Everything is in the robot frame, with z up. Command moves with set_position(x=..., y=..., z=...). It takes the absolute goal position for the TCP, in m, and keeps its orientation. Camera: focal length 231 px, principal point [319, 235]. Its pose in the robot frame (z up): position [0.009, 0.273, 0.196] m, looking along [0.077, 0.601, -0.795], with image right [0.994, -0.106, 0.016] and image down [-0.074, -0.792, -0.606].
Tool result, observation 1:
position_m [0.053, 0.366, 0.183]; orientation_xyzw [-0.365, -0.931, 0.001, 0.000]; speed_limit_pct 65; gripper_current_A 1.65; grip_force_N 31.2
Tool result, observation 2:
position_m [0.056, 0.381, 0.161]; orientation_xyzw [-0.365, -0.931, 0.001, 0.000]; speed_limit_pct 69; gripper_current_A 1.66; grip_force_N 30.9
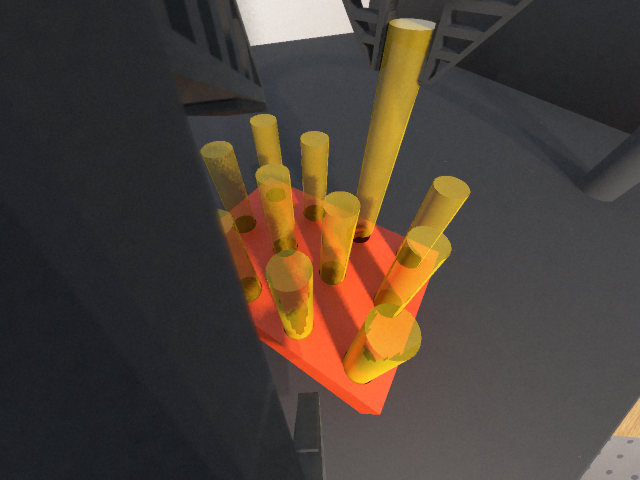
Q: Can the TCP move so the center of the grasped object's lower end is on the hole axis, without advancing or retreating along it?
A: set_position(x=0.053, y=0.379, z=0.161)

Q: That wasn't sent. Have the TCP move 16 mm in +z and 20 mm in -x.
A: set_position(x=0.036, y=0.381, z=0.177)
